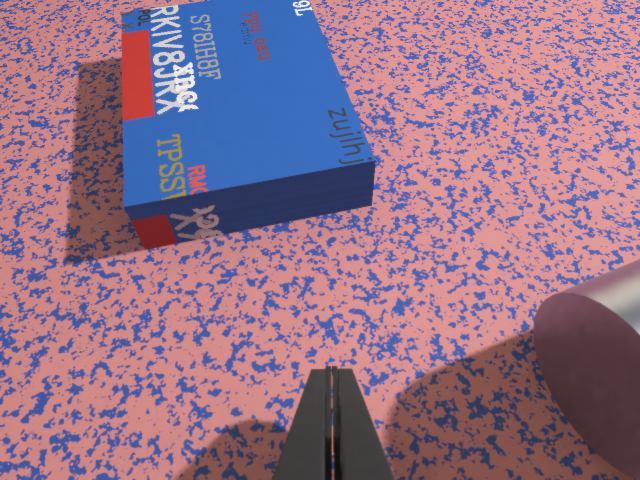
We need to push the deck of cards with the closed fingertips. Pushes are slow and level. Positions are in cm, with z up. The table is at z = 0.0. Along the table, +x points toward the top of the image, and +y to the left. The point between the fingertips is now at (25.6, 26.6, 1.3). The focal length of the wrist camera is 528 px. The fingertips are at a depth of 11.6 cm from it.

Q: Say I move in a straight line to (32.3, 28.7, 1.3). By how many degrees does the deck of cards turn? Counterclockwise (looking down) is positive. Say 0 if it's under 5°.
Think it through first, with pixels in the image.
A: The push goes from (331, 391) to (258, 170).
In the image, it goes mostly up.
The center of mass is at (235, 100). Projected to the push's height, it's at (233, 91).
The push's line passes through the center of mass.
Pushing up, through the center of mass, slides it with almost no turn.
Answer: 0
